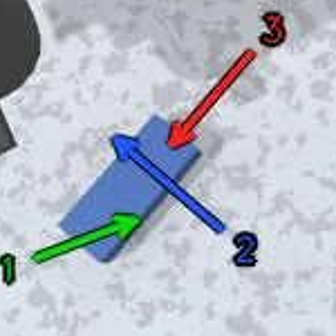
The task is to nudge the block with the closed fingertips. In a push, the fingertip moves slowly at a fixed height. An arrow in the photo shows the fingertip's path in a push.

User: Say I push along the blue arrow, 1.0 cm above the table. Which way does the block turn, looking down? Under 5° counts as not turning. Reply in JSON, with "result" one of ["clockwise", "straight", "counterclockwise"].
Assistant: {"result": "counterclockwise"}
